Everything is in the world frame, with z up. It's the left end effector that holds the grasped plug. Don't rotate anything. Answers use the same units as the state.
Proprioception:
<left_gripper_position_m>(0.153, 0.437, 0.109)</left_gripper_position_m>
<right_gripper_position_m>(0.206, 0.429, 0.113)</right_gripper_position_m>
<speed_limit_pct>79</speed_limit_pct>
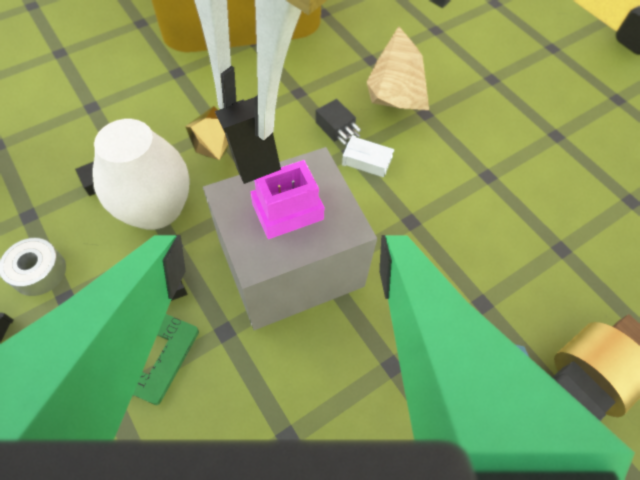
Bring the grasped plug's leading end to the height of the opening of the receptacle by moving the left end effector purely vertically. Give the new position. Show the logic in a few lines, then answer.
Now at (0.153, 0.437, 0.109)
Move by (0.000, 0.000, -0.012)
x: 0.153 + 0.000 = 0.153
y: 0.437 + 0.000 = 0.437
z: 0.109 - 0.012 = 0.097
Answer: (0.153, 0.437, 0.097)
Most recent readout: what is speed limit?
79%
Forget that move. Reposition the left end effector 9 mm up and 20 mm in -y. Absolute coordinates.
(0.153, 0.417, 0.118)
